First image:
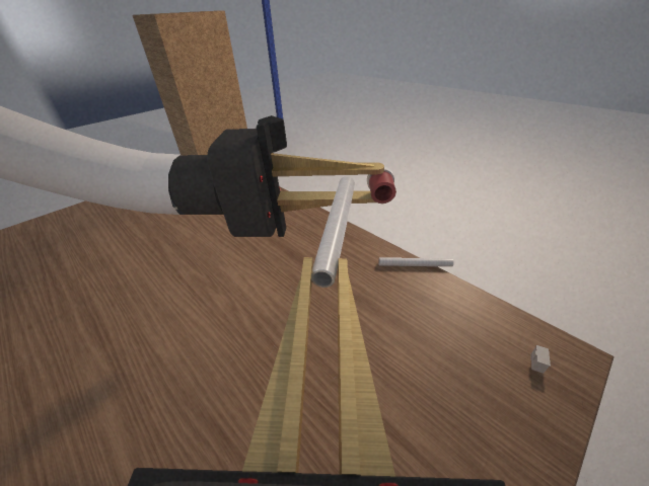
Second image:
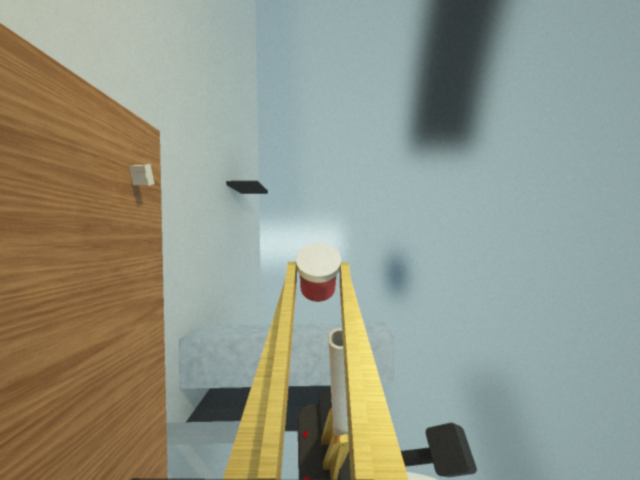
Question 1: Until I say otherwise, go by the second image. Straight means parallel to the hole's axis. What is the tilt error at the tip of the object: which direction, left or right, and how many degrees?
Left, 5°
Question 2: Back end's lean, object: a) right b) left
a
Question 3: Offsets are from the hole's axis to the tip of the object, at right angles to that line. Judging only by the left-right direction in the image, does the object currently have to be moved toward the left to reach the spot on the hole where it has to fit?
Yes
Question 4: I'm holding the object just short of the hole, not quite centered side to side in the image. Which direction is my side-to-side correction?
Leftward.
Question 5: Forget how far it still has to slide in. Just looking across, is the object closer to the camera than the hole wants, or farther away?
closer
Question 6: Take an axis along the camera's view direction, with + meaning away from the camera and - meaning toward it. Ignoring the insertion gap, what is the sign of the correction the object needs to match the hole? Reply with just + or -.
+
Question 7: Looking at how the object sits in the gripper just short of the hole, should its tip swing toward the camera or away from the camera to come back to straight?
Its tip should swing 8° toward the camera.
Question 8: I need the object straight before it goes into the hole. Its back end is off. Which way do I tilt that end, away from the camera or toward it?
Away from the camera.
